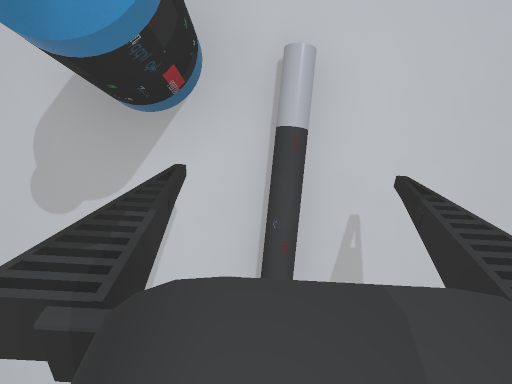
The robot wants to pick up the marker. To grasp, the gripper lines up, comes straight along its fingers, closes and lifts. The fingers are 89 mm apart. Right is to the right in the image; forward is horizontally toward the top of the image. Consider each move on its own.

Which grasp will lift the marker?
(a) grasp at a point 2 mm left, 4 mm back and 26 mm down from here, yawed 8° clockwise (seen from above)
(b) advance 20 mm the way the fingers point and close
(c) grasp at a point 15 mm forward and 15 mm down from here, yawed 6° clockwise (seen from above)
(a)

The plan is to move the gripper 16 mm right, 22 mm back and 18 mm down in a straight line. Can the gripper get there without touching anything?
Yes.

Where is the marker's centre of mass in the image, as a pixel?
(285, 188)

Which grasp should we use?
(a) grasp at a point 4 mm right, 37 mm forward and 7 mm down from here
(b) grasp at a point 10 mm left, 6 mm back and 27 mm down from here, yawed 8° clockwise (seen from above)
(b)

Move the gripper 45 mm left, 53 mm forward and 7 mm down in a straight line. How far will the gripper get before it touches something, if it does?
About 40 mm

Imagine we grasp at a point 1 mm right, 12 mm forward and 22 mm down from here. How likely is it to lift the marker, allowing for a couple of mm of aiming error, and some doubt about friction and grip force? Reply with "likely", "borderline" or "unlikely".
borderline
